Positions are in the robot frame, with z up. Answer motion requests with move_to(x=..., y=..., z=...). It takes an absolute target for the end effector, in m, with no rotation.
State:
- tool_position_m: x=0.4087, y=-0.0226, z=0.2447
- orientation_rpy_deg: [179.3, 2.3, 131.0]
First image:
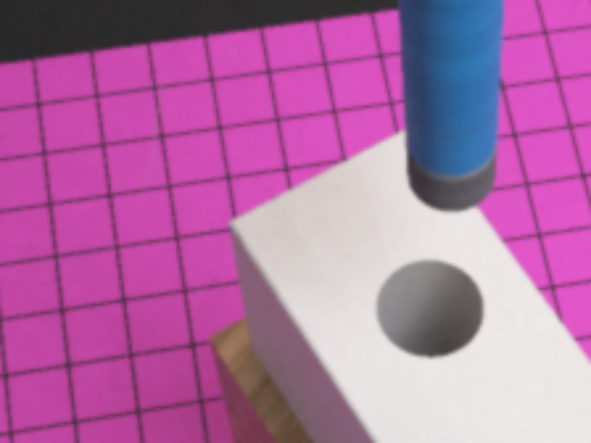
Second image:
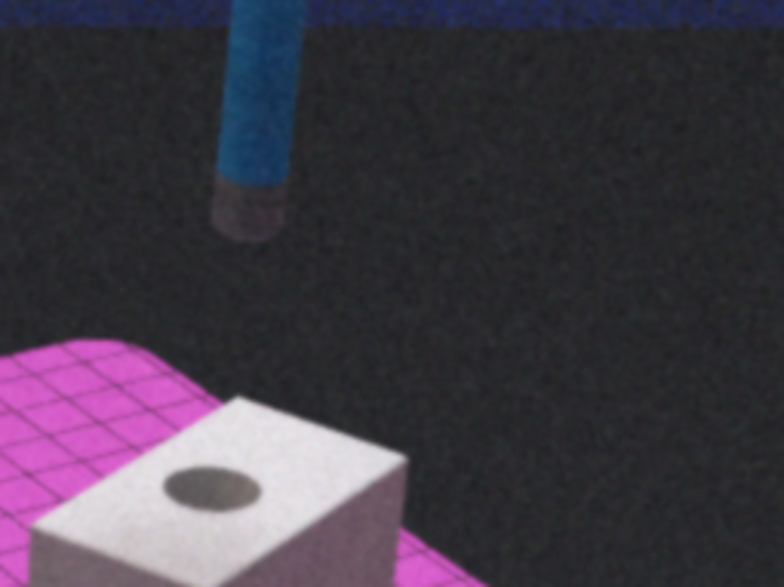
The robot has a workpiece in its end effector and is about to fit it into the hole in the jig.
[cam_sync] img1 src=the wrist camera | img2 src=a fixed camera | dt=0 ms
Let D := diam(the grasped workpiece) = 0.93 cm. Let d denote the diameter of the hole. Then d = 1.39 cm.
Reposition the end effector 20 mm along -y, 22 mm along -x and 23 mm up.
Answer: move_to(x=0.3867, y=-0.0426, z=0.2677)
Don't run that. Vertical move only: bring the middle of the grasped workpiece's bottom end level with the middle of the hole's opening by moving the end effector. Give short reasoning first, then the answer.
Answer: Now at x=0.4087, y=-0.0226, z=0.2447
Move by x=0.0000, y=0.0000, z=-0.0376
x: 0.4087 + 0.0000 = 0.4087
y: -0.0226 + 0.0000 = -0.0226
z: 0.2447 - 0.0376 = 0.2071
=> move_to(x=0.4087, y=-0.0226, z=0.2071)
